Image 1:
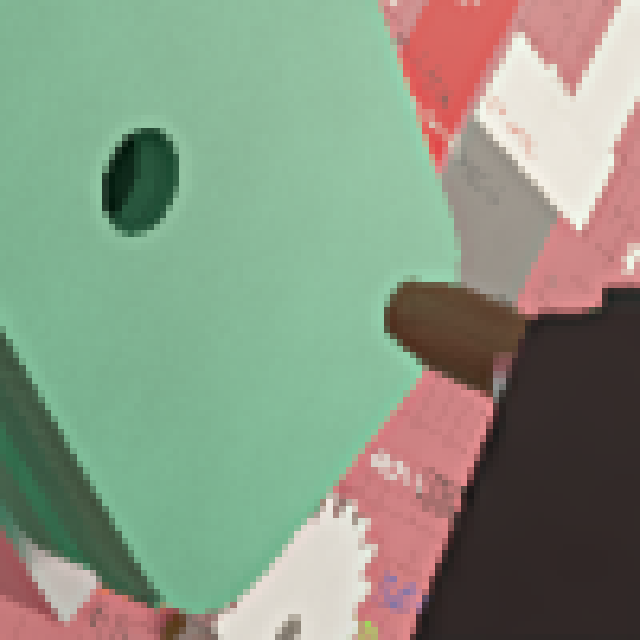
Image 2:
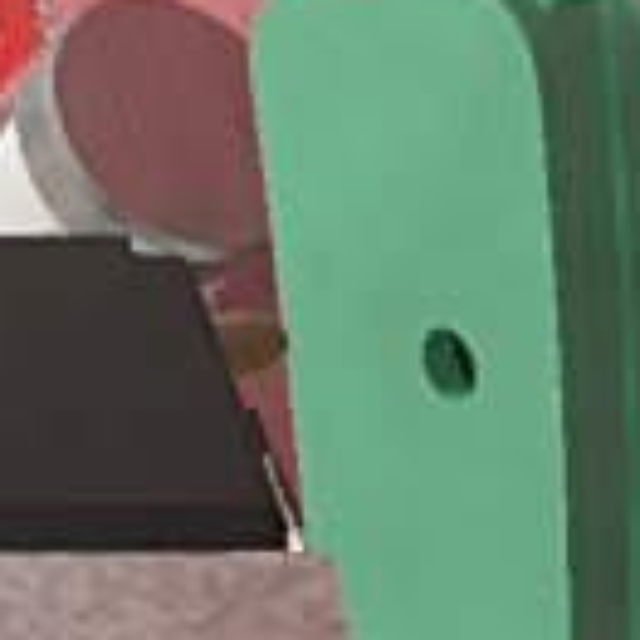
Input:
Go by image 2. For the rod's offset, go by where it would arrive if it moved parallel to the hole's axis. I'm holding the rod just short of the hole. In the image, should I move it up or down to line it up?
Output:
down
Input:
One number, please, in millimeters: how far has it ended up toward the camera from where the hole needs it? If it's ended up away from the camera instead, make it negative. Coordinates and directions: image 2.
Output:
+2.0 mm
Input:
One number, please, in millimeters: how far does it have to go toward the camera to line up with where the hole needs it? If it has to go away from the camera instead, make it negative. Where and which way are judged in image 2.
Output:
-2.0 mm
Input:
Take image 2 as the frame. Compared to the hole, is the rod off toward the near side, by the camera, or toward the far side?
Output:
Toward the near side, 2.0 mm.
